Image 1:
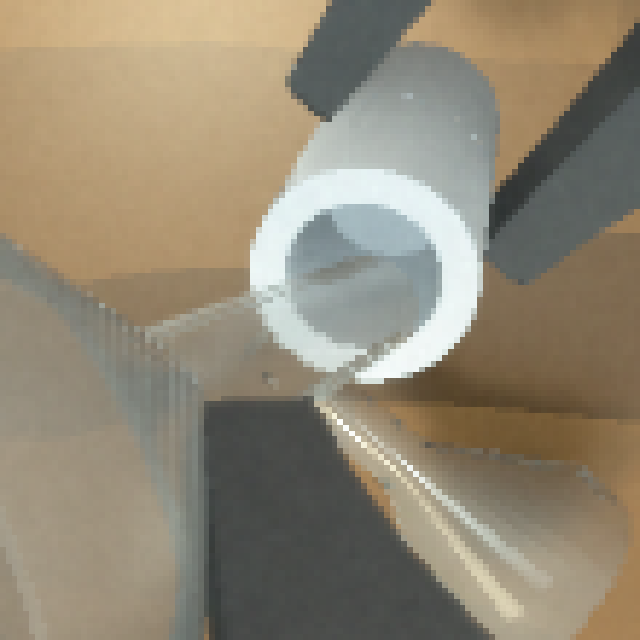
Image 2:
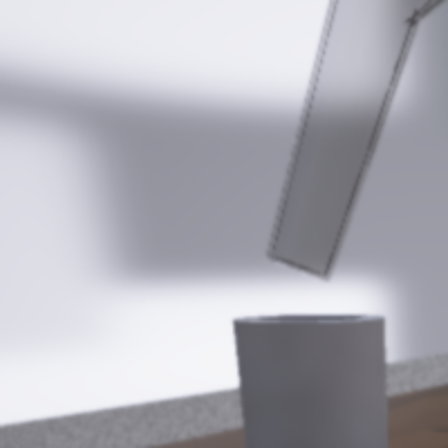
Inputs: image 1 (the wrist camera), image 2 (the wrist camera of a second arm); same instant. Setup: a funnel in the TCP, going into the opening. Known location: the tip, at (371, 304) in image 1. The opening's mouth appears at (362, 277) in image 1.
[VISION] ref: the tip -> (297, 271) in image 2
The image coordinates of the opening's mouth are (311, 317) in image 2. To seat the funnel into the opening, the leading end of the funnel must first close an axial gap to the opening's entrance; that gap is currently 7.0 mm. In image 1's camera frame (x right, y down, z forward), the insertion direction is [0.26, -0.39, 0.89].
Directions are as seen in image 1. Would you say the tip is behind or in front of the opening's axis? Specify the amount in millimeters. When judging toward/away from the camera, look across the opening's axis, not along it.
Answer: in front, 0.6 mm
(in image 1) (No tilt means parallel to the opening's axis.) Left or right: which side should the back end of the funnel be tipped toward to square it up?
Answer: Right
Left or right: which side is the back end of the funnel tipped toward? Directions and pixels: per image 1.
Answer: Left
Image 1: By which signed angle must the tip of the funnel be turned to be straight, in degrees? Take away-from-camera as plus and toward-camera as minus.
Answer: -4°
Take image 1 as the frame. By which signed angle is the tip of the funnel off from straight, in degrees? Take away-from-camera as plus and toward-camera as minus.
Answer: +4°
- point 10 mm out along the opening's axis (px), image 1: (348, 316)
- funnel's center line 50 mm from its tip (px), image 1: (46, 465)
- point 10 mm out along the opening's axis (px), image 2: (306, 250)
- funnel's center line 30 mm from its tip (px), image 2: (359, 64)
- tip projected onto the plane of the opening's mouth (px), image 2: (300, 317)
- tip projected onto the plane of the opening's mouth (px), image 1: (380, 277)
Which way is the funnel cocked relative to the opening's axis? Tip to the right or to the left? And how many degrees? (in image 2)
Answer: left, 20 degrees
